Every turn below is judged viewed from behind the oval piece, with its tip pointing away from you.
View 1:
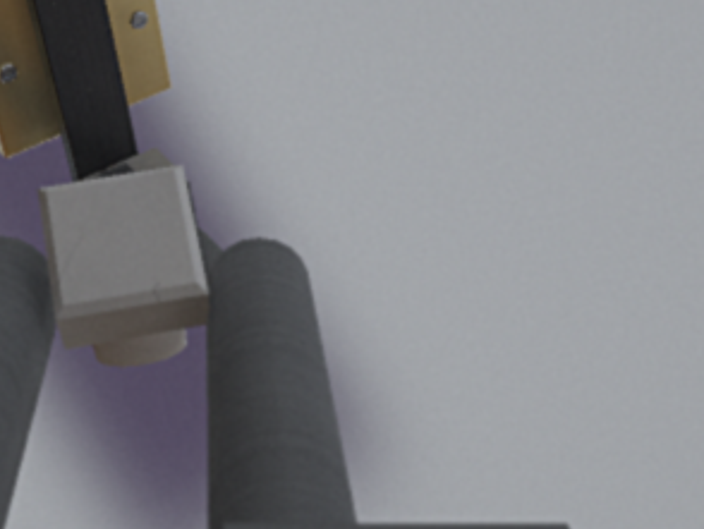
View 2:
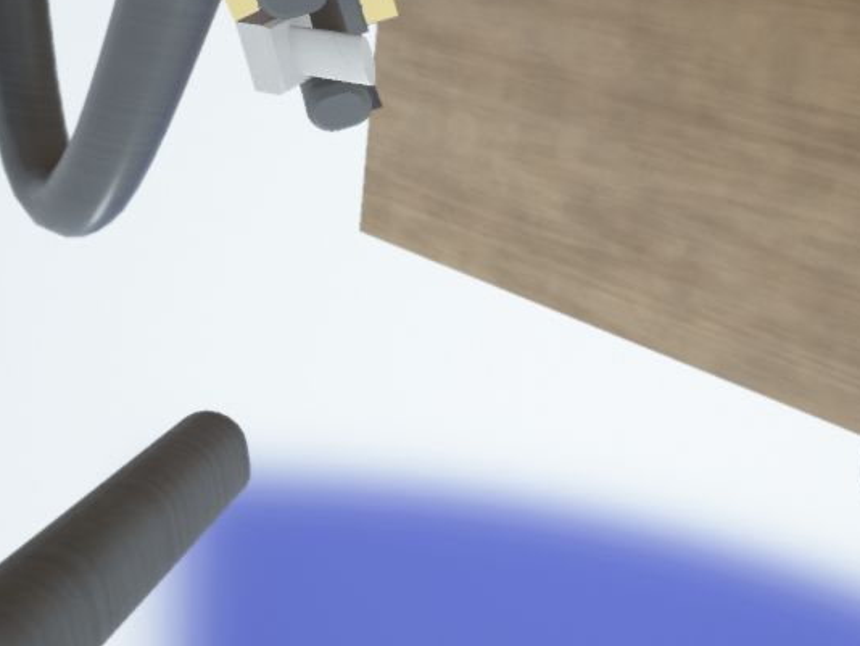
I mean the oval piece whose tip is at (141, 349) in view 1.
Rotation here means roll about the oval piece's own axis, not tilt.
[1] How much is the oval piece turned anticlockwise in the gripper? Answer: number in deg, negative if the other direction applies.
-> 10.2
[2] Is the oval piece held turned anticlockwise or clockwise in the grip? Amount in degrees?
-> 10.2° anticlockwise
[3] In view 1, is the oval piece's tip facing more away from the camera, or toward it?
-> away
